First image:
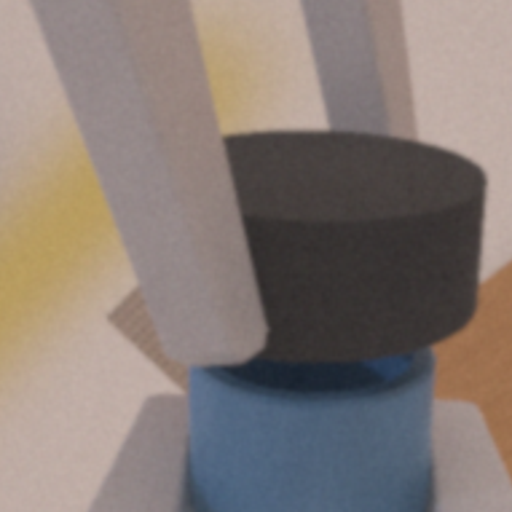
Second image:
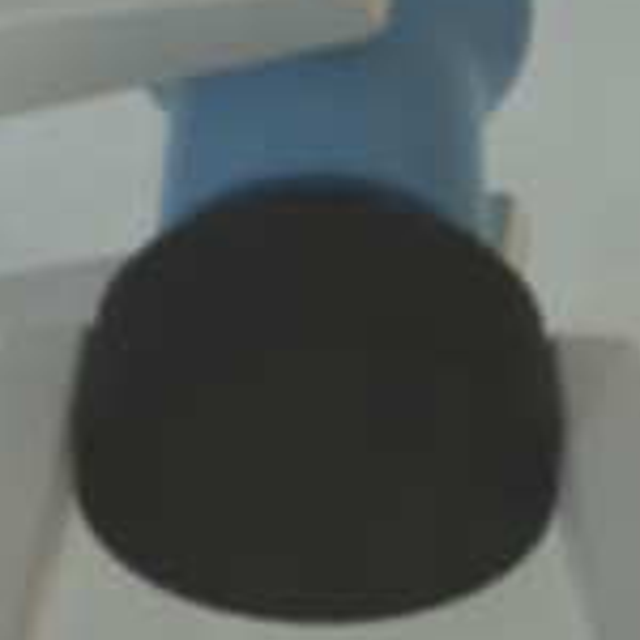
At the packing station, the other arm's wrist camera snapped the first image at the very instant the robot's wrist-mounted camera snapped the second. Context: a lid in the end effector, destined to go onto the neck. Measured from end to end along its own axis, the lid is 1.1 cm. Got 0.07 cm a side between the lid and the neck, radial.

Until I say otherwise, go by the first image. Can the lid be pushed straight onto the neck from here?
Yes. It's lined up and straight, so guide it straight on.
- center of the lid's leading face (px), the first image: (314, 296)
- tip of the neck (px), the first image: (312, 348)
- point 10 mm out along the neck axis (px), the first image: (315, 240)
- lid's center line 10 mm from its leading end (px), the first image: (316, 184)
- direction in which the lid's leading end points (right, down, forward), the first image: [-0.02, 0.93, 0.37]
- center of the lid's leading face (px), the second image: (319, 346)
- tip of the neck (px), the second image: (320, 287)
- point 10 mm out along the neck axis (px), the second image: (317, 413)
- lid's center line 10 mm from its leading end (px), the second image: (315, 480)
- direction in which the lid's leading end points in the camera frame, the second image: [0.03, -0.73, 0.68]
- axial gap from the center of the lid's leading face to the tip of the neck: 4.9 mm
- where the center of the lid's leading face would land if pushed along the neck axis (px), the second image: (320, 287)
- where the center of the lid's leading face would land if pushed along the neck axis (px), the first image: (312, 348)
